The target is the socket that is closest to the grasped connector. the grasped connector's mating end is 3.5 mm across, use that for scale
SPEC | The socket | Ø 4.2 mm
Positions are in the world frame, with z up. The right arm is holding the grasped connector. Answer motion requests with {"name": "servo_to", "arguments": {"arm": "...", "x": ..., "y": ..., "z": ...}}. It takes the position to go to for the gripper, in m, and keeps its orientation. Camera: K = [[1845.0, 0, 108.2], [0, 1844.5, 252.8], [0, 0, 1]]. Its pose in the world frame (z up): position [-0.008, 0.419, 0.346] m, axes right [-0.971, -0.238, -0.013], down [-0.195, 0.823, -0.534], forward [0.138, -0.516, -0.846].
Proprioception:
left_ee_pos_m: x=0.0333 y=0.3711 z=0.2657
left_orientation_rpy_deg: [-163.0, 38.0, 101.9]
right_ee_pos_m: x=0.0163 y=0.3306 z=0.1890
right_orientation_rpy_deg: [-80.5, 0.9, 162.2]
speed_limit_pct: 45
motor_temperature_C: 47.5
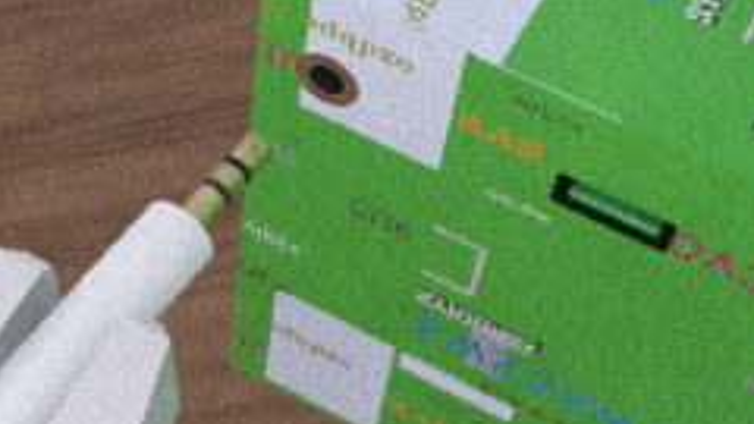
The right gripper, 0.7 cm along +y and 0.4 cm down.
{"name": "servo_to", "arguments": {"arm": "right", "x": 0.0163, "y": 0.3376, "z": 0.1850}}
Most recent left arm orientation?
[-163.0, 38.0, 101.9]
